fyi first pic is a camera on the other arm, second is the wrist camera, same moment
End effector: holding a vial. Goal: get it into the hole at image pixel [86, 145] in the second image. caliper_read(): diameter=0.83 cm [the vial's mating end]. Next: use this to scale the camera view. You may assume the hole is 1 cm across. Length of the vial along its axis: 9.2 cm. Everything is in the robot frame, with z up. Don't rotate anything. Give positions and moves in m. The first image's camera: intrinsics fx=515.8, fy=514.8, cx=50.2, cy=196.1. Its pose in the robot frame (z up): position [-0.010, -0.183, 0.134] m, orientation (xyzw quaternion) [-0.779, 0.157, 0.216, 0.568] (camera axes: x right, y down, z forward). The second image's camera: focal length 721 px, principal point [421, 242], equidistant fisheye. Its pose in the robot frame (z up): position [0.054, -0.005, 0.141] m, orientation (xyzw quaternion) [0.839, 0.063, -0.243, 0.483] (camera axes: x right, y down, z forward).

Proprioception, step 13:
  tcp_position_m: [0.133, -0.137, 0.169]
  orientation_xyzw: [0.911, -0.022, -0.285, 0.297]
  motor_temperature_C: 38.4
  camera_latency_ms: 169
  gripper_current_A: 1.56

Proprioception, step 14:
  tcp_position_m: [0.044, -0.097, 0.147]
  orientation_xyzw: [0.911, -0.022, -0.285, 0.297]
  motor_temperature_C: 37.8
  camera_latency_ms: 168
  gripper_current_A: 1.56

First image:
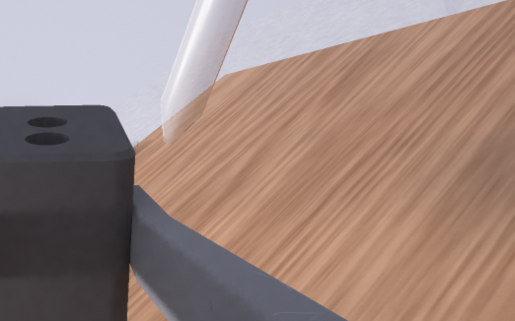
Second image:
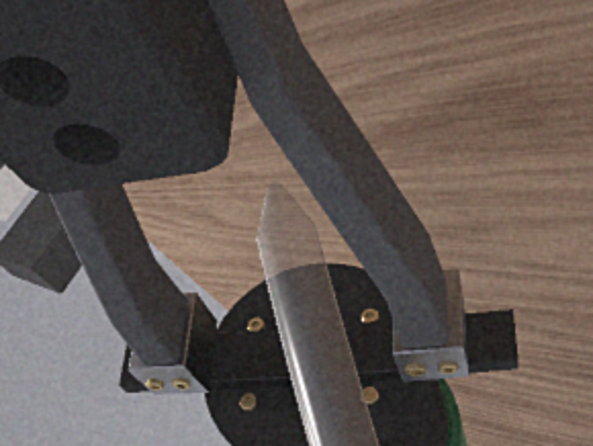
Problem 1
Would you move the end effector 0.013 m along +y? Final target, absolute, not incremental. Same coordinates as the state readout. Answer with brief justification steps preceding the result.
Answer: Now at [0.044, -0.097, 0.147]
Move by [0.000, 0.013, 0.000]
x: 0.044 + 0.000 = 0.044
y: -0.097 + 0.013 = -0.084
z: 0.147 + 0.000 = 0.147
=> [0.044, -0.084, 0.147]
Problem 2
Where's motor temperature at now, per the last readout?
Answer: 37.8 C
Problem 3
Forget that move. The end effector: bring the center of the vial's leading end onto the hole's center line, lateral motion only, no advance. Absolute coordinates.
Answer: [0.024, -0.085, 0.160]
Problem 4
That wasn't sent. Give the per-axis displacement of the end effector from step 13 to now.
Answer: [-0.089, 0.040, -0.022]
